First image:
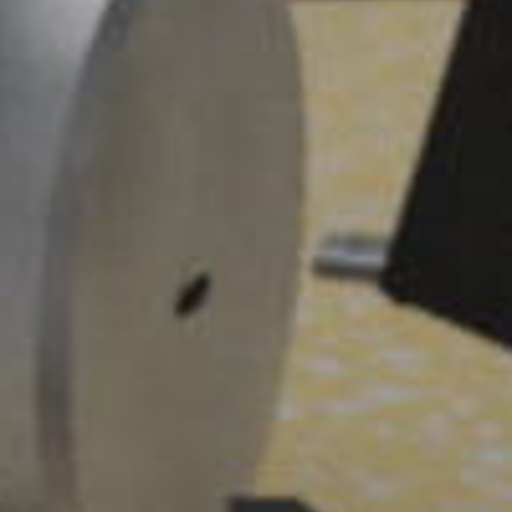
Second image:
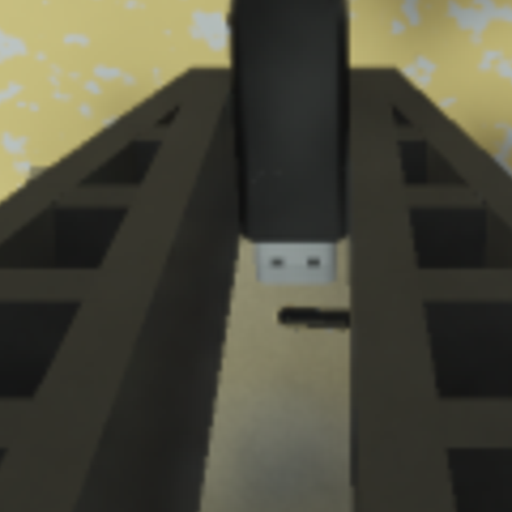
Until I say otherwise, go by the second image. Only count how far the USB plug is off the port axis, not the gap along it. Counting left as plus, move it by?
-2 mm

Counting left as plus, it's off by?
2 mm

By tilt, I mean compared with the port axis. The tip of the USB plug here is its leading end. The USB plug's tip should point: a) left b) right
a

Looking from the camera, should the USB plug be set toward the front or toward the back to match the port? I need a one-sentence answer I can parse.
It should be set toward the back.

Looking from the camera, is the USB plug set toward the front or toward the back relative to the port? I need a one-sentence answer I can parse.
It is set toward the front.
